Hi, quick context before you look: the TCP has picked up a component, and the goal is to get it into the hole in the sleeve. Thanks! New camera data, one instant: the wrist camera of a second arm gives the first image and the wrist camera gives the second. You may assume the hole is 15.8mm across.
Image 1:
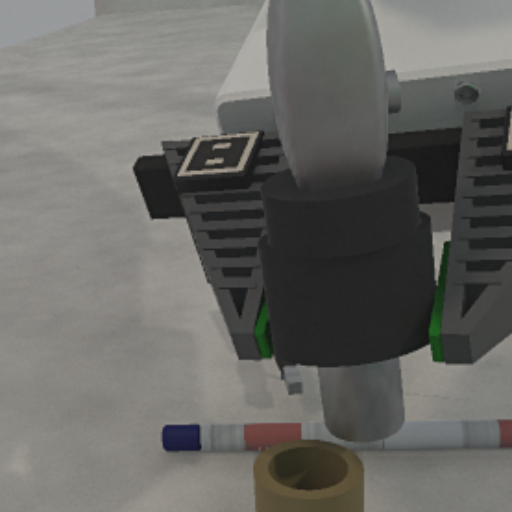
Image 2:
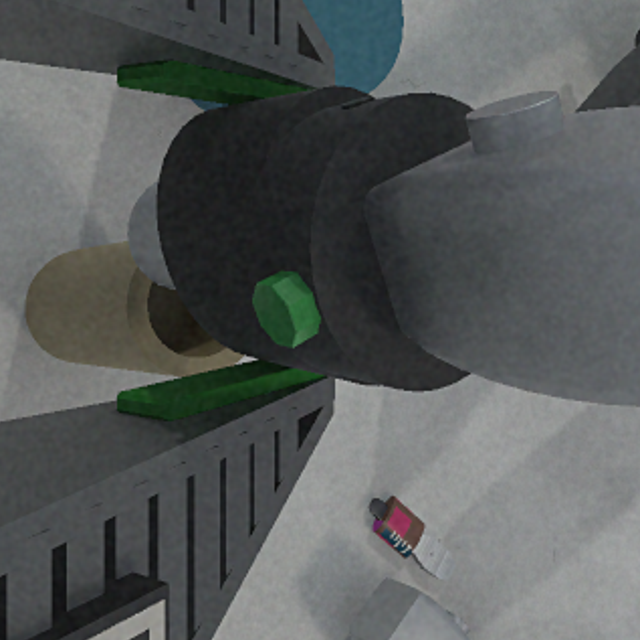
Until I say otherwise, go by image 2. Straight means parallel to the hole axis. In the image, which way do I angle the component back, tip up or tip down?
Tip down
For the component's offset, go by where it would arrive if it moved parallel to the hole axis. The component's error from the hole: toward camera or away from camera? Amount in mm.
Toward camera, 6 mm.
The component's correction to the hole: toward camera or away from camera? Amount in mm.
Away from camera, 6 mm.
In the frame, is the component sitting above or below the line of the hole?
Above
